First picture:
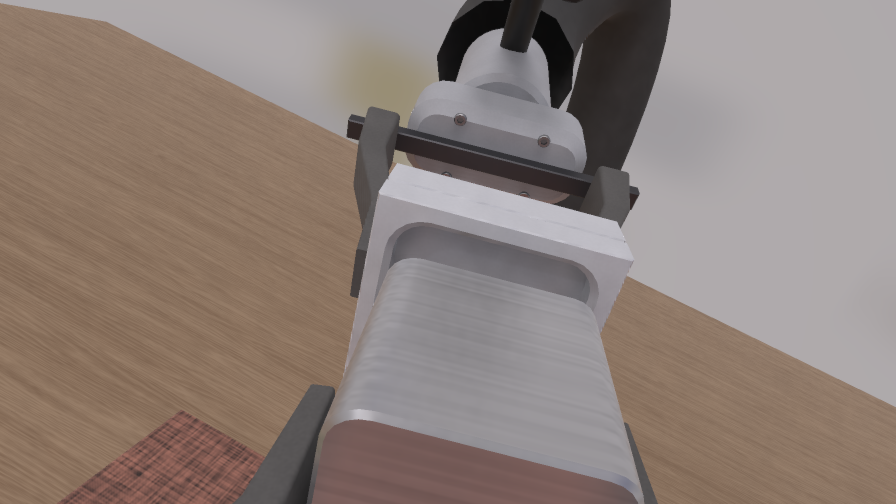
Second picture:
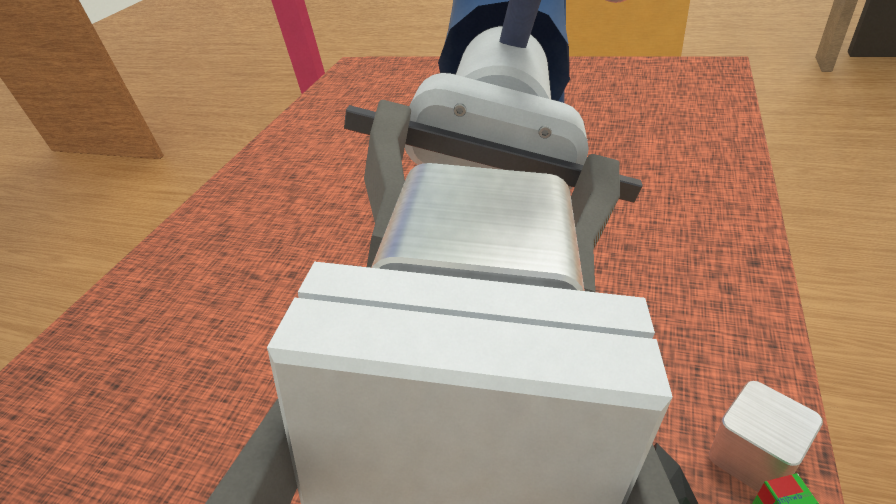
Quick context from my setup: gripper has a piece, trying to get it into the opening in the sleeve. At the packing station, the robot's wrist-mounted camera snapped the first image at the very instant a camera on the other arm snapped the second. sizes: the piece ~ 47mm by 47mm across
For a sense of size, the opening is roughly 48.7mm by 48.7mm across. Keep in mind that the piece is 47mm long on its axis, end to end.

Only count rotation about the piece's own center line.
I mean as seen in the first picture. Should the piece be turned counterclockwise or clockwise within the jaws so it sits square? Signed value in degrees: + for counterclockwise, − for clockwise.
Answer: 10
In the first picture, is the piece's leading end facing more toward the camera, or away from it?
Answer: away
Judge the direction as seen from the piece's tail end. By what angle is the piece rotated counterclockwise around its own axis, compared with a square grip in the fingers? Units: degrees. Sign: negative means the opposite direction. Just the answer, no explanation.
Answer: -10
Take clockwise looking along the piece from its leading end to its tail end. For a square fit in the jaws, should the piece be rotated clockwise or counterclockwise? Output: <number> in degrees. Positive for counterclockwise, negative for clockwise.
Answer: -10
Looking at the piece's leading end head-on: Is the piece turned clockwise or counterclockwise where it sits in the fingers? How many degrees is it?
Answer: counterclockwise, 10°
